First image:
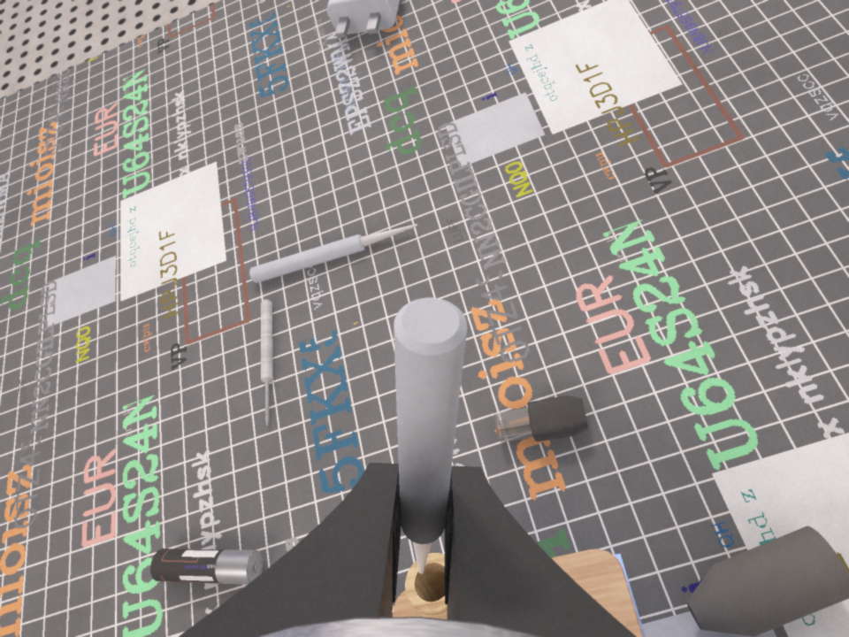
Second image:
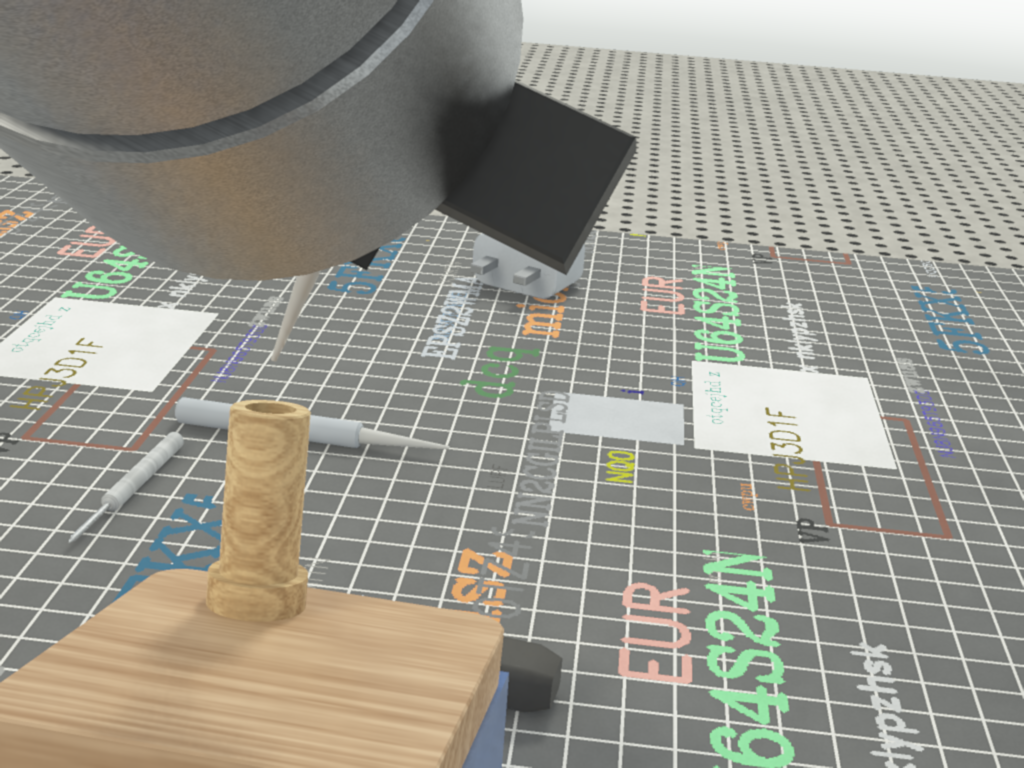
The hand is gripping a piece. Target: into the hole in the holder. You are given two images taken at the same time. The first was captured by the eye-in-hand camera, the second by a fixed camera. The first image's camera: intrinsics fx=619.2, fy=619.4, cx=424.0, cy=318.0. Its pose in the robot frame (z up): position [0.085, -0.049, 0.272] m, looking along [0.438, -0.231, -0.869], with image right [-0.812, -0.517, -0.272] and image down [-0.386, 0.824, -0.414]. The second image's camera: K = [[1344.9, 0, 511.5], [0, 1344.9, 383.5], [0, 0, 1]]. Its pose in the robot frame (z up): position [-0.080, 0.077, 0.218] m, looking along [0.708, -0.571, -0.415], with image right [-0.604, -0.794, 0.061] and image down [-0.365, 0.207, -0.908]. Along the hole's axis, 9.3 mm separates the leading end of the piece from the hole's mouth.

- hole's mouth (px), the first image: (432, 581)
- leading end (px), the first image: (421, 571)
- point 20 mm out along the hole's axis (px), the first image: (407, 555)
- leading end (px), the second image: (273, 360)
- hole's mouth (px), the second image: (270, 408)
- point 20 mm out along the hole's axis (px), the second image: (278, 303)
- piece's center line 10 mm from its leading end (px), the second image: (292, 312)
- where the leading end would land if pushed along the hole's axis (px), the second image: (270, 408)
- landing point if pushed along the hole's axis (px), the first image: (432, 583)

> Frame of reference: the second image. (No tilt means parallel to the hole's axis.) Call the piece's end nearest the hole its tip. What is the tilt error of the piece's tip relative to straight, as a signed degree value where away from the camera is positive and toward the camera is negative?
+9.1°

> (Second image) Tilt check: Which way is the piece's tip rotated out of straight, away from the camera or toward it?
The tip is rotated 9.1° away from the camera.

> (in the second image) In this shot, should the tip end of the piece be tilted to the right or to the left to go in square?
It should be tilted to the right.

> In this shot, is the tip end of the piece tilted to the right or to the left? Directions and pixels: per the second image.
It's tilted to the left.

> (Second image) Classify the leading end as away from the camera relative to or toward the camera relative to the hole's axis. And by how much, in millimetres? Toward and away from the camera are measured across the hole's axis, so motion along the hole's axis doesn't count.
toward, 0.3 mm
